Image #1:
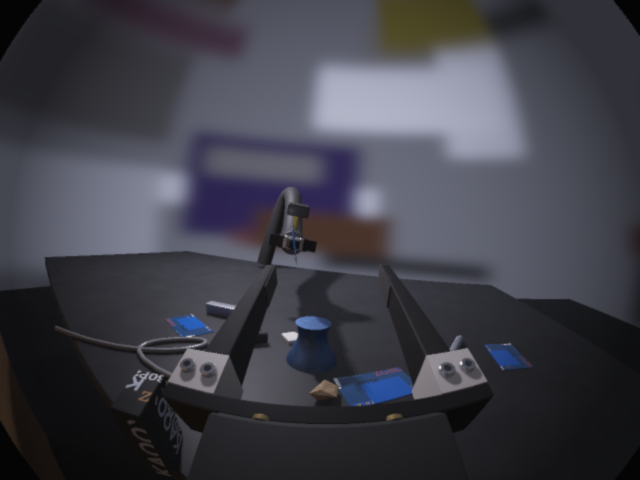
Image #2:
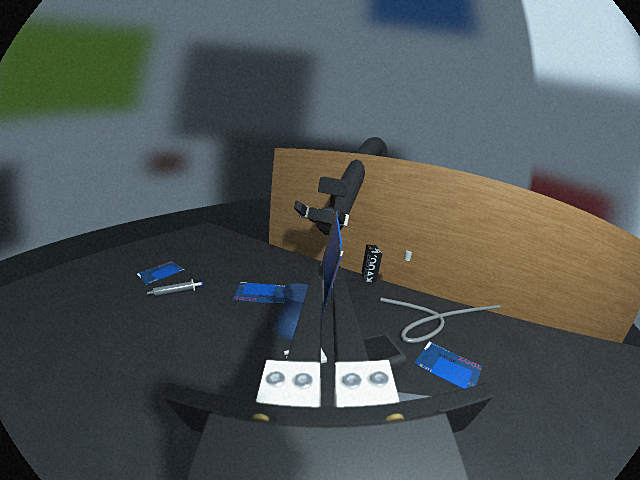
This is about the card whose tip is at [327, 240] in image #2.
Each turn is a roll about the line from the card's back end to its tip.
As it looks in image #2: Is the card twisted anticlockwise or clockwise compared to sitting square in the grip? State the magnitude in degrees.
Clockwise, 15°
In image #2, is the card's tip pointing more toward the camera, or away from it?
Away
